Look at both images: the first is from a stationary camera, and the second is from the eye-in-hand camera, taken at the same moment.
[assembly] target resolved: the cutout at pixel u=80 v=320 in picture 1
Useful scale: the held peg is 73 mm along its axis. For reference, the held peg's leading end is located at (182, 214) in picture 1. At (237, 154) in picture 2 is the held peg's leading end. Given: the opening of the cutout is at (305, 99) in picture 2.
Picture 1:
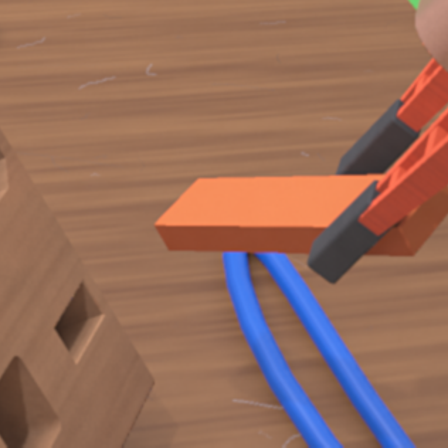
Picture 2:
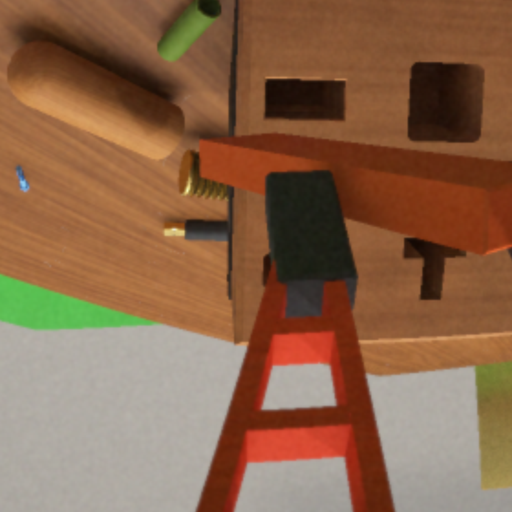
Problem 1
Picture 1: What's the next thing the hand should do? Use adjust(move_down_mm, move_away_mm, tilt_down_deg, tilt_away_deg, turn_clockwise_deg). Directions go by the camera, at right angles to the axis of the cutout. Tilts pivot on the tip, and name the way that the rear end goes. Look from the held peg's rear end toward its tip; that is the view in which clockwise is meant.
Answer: adjust(14.7, -12.0, -14, 22, 3)
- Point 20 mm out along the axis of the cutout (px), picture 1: (153, 295)
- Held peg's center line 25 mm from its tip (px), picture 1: (260, 214)
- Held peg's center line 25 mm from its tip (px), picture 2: (306, 167)
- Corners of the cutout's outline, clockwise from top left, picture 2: (265, 78), (345, 80), (344, 119), (264, 118)
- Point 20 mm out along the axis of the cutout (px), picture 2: (318, 108)
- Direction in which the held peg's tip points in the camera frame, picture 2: [-0.46, -0.03, 0.89]
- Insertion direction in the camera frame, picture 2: [-0.04, -0.11, 0.99]
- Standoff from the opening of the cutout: 27 mm
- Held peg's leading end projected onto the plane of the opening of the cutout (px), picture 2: (233, 134)
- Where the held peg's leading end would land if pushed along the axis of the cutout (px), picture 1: (85, 249)
